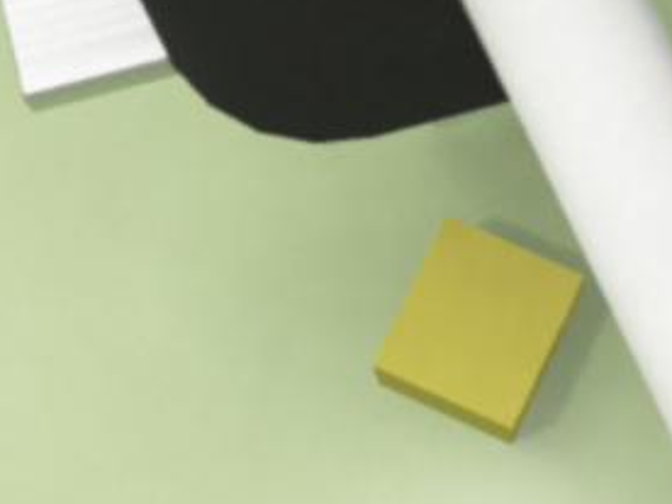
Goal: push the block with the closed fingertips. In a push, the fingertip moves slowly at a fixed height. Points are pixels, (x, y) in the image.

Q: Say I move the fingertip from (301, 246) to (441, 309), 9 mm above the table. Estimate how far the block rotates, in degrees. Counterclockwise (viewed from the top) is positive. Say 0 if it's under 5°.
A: 0
